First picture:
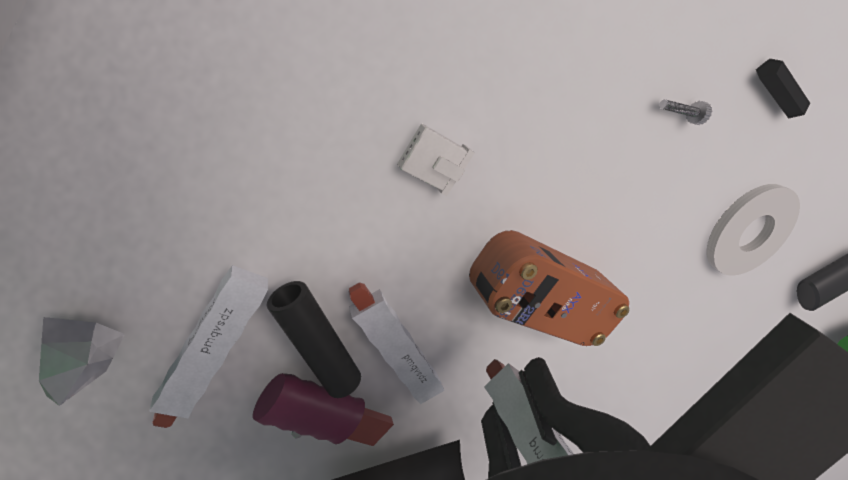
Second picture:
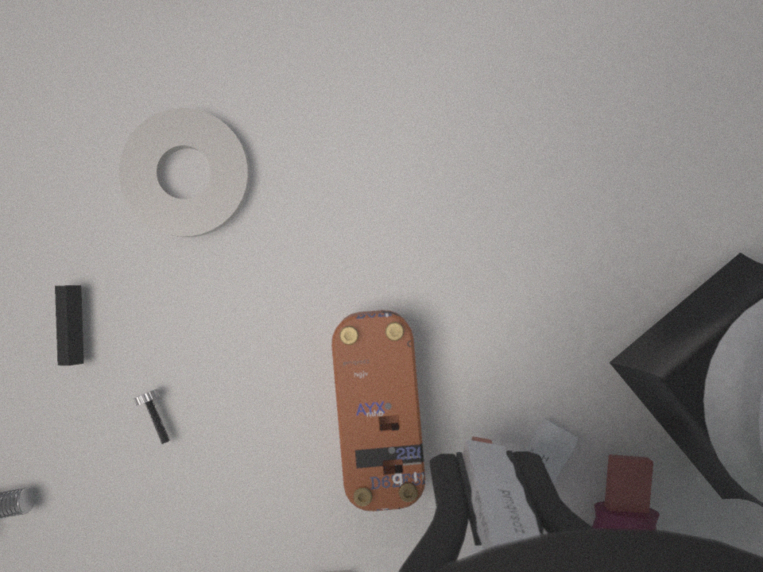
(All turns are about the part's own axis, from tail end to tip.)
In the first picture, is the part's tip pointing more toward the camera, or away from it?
away

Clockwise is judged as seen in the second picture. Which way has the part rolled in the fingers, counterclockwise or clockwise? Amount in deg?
clockwise, 10°

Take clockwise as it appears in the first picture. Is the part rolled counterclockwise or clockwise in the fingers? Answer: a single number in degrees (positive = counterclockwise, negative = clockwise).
-10
